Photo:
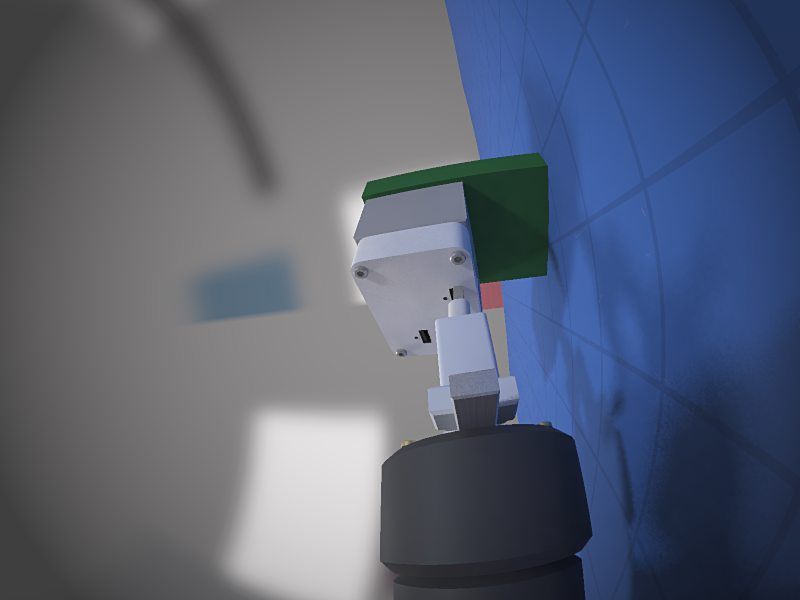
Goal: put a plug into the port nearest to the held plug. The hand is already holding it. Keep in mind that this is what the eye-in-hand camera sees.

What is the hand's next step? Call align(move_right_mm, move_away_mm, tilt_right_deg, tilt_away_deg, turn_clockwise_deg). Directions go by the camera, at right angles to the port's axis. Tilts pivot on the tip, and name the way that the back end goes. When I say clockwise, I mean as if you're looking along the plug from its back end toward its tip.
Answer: align(-1.4, 1.9, -1, 8, -3)
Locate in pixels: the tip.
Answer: [459, 295]
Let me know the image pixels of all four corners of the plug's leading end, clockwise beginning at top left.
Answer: [453, 286], [462, 285], [464, 304], [455, 305]
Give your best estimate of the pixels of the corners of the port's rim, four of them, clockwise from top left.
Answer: [448, 288], [459, 287], [463, 304], [453, 306]
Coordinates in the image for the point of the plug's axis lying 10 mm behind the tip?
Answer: [459, 309]
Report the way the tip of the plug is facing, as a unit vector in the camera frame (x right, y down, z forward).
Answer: [0.10, -0.64, 0.76]
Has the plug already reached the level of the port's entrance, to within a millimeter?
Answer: yes
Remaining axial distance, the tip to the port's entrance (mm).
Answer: 1.0 mm
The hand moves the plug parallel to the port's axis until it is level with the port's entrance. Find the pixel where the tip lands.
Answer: [459, 294]
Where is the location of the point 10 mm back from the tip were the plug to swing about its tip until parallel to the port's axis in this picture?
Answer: [459, 311]
